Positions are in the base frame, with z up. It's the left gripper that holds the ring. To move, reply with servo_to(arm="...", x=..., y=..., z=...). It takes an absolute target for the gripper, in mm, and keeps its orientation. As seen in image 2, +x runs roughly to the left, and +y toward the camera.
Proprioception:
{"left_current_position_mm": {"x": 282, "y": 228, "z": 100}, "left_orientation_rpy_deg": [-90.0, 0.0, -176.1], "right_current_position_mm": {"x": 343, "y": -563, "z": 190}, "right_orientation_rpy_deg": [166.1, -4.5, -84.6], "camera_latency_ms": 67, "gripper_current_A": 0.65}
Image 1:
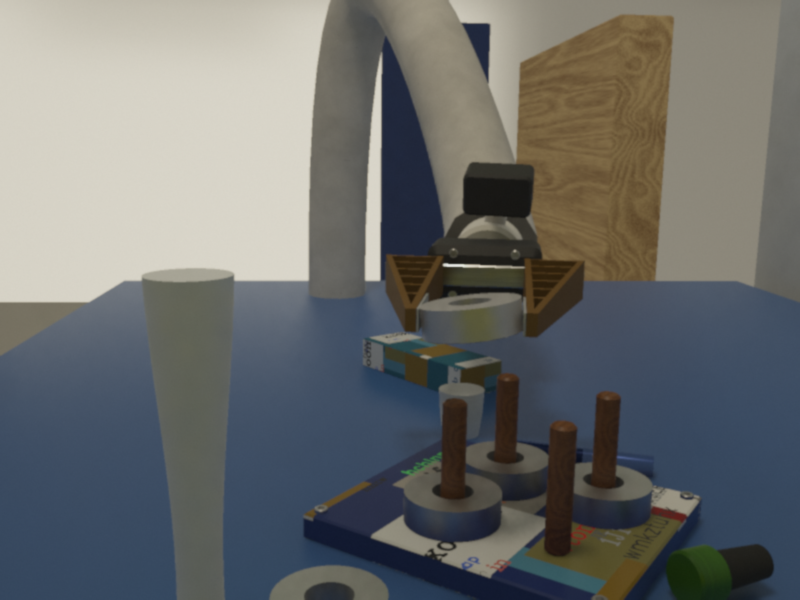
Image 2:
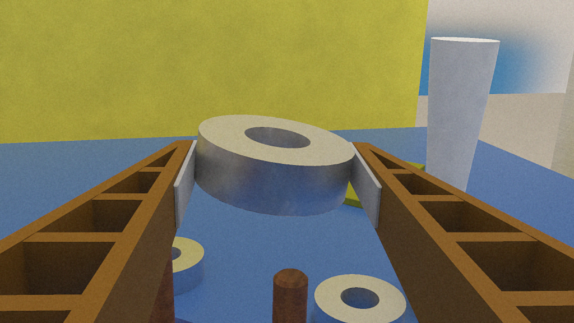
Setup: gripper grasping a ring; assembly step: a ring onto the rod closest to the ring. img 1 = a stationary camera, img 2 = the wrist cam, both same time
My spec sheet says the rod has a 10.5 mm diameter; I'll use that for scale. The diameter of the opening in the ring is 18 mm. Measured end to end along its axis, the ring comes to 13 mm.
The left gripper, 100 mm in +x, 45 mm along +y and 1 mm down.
servo_to(arm="left", x=382, y=273, z=99)
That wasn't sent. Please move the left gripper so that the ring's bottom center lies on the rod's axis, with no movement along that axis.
servo_to(arm="left", x=275, y=227, z=100)
